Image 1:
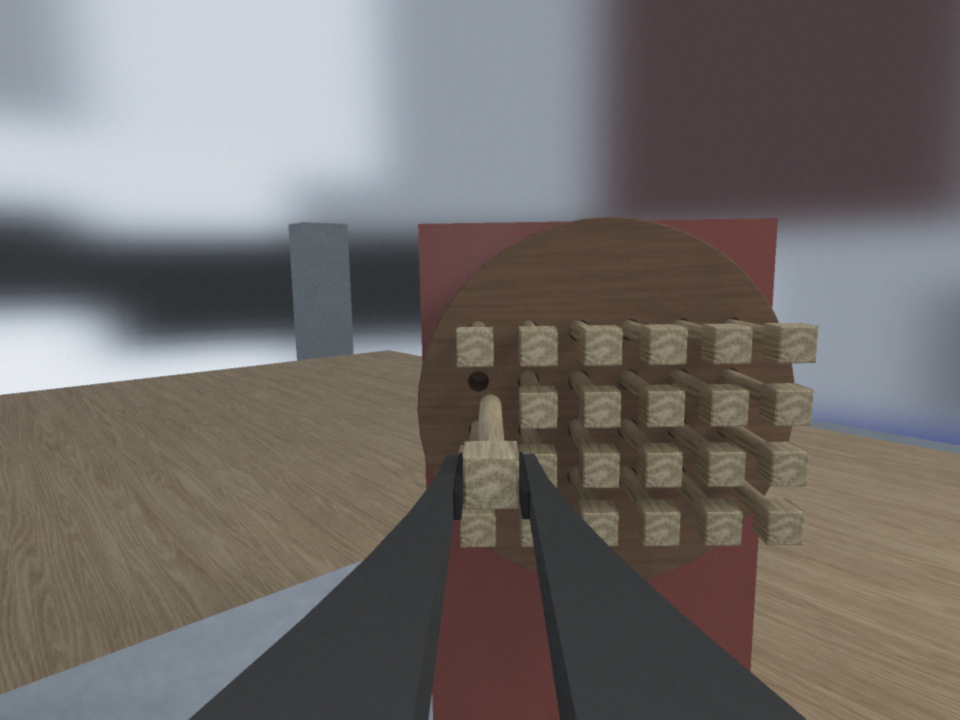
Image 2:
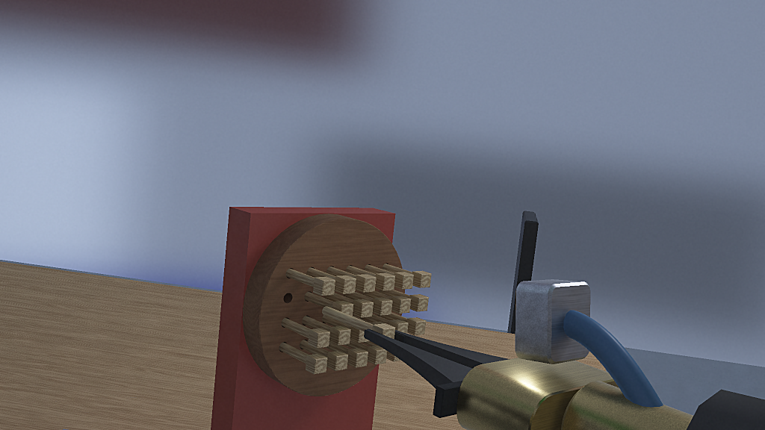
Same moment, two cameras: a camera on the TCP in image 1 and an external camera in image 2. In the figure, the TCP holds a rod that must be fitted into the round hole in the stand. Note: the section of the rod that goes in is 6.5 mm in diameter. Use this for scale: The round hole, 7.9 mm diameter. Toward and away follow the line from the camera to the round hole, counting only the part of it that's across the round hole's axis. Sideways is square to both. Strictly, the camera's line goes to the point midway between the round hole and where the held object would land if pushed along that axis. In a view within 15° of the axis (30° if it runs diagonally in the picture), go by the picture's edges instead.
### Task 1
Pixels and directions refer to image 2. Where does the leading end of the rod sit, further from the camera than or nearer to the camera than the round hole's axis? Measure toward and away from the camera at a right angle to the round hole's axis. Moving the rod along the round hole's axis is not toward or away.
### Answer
Further

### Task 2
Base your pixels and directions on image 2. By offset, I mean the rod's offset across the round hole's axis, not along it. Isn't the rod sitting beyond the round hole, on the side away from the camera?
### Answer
Yes

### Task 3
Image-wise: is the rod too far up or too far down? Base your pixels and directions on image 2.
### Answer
Too far up

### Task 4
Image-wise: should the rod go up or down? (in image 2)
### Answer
Down

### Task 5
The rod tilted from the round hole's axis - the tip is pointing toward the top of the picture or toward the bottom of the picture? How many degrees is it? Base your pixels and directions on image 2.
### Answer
0 degrees
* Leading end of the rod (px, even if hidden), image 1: (490, 404)
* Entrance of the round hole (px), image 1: (478, 381)
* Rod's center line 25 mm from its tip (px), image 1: (490, 425)
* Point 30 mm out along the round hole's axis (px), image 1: (476, 398)
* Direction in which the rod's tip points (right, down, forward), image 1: [0.02, -0.15, 0.99]
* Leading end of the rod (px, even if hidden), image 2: (325, 310)
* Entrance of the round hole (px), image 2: (288, 298)
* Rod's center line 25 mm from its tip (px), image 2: (346, 319)
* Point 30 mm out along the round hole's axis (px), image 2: (311, 308)
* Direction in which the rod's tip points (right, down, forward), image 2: [-0.65, -0.16, 0.75]
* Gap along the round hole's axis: 40.2 mm
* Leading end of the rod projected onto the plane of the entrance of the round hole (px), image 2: (292, 297)
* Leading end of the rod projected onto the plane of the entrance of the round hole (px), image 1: (490, 380)
